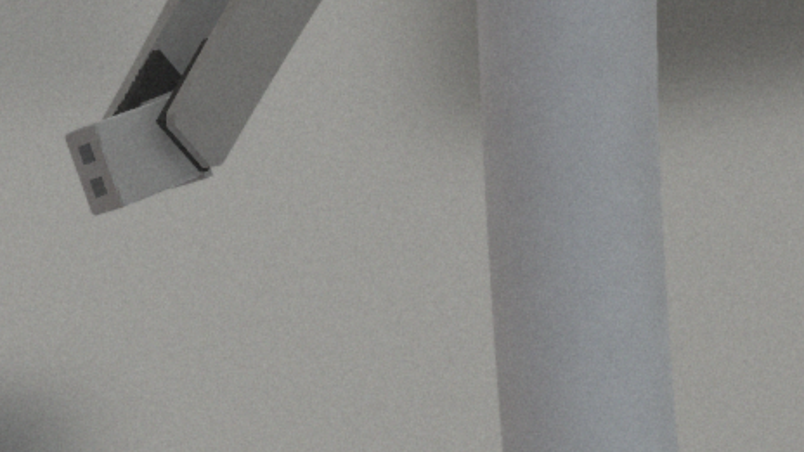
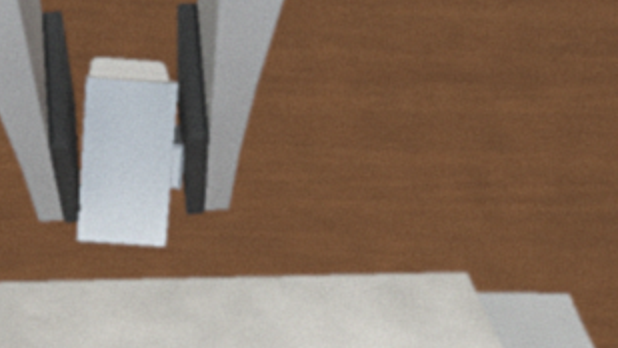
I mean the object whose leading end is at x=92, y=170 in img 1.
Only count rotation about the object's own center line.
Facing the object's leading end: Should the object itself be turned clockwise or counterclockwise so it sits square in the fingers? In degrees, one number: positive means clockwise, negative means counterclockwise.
7.9

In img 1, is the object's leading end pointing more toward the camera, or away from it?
toward

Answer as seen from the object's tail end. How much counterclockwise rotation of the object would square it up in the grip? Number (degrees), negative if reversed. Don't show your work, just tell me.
7.9
